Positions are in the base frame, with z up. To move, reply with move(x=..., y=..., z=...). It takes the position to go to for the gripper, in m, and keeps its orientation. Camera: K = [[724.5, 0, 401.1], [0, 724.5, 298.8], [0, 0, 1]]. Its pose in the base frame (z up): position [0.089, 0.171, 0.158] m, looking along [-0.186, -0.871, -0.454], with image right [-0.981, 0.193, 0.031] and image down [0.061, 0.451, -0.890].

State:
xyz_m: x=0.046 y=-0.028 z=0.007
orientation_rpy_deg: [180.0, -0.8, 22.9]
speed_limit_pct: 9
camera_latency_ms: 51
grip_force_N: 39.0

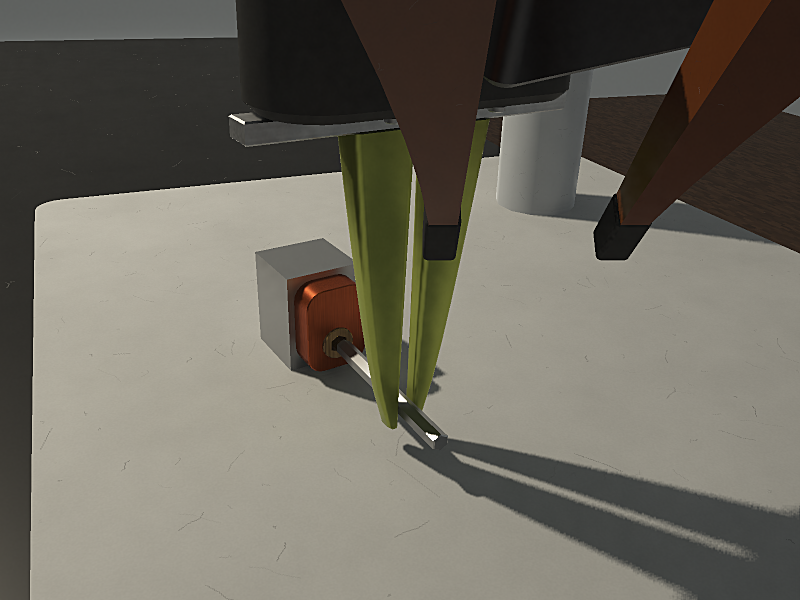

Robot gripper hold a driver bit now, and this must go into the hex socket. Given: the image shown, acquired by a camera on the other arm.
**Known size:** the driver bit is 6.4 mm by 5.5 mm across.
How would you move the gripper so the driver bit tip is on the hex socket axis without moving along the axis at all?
move(x=0.047, y=-0.028, z=0.007)
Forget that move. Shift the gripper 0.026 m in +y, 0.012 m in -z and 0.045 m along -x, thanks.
move(x=0.001, y=-0.002, z=-0.005)
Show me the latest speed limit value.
9%
